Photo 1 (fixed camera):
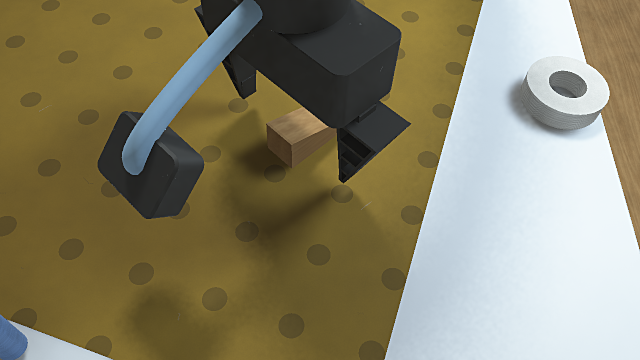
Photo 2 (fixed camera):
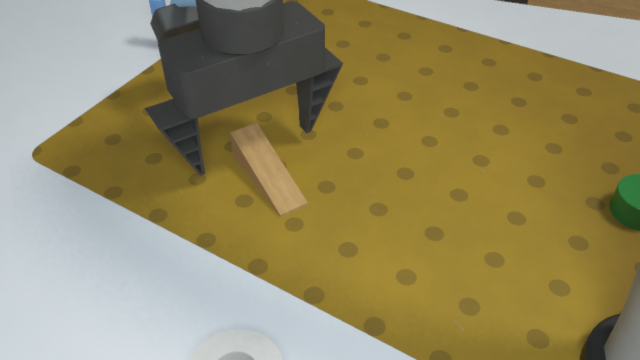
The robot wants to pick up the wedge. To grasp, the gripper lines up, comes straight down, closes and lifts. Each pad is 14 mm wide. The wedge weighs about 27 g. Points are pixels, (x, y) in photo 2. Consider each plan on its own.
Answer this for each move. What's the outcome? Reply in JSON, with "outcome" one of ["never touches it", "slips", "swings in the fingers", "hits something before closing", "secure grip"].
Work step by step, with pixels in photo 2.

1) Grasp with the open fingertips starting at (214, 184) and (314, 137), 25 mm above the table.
Way in: clear.
Between the pads: nothing. They close 6 mm short of it.
Answer: {"outcome": "never touches it"}

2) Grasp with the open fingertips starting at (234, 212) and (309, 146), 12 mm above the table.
Way in: clear.
The fingers overlap it by 5 mm from their tips.
They meet a corner or a slope.
That's too steep for friction to hold.
Answer: {"outcome": "slips"}

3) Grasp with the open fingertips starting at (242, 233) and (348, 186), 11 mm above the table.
Way in: clear.
Between the pads: nothing. They close 28 mm to the side of it.
Answer: {"outcome": "never touches it"}
